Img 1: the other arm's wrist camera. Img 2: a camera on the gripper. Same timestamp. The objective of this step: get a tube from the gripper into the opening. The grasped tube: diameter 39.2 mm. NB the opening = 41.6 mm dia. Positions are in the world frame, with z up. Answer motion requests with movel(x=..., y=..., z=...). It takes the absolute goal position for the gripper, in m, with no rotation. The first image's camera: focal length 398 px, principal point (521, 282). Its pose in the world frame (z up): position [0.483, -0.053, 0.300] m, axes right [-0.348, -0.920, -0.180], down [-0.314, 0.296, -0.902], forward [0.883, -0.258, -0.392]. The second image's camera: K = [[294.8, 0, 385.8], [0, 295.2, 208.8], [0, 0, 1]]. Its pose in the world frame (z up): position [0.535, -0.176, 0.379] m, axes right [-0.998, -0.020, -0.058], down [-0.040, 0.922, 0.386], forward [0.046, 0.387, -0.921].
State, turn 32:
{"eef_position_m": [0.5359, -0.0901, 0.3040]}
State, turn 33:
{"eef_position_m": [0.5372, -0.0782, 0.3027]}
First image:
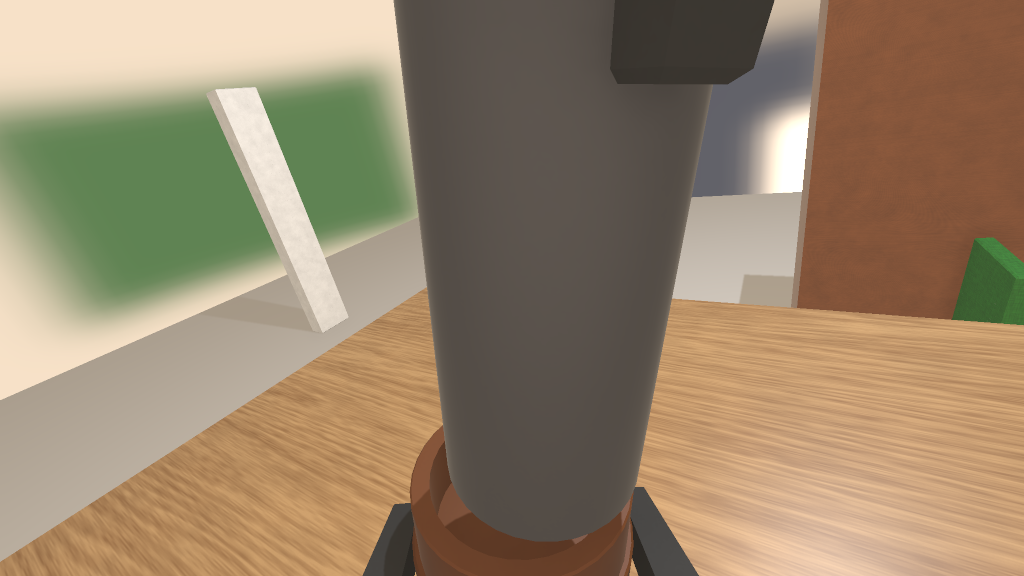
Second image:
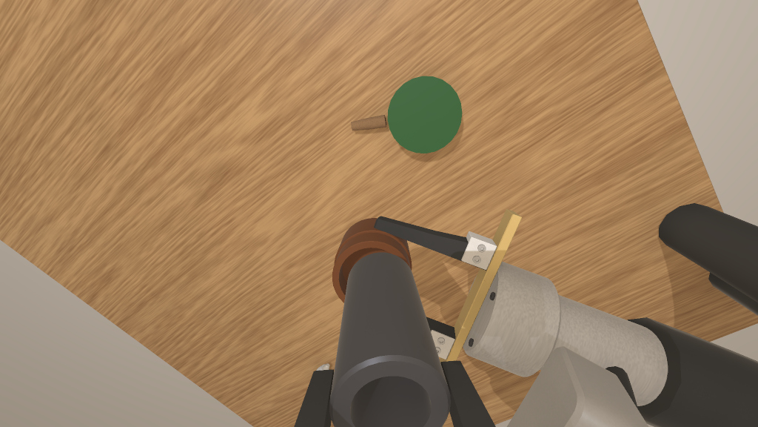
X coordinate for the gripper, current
0.5372
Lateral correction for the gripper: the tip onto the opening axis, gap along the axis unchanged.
movel(x=0.5429, y=-0.0755, z=0.3034)
